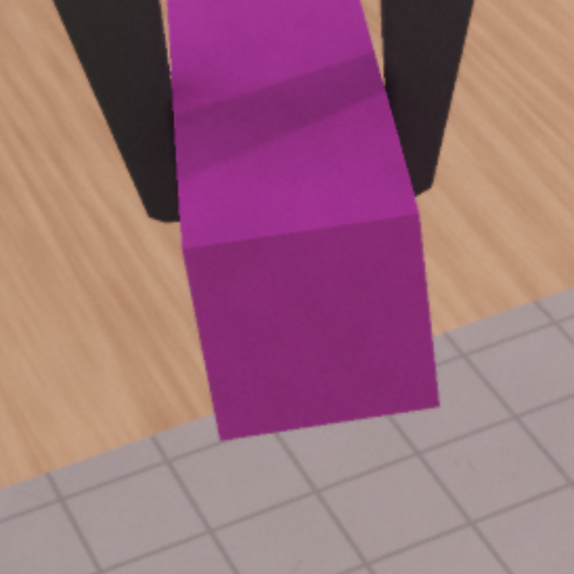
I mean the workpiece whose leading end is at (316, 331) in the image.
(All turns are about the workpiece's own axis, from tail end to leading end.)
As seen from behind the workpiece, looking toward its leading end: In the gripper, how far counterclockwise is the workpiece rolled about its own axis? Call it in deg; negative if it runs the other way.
-3
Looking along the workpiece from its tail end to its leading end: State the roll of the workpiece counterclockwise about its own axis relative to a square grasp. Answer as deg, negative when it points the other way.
-3
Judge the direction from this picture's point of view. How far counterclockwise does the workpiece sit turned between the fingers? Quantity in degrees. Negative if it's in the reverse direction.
3
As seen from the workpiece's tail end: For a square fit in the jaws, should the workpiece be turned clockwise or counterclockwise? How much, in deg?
3° counterclockwise
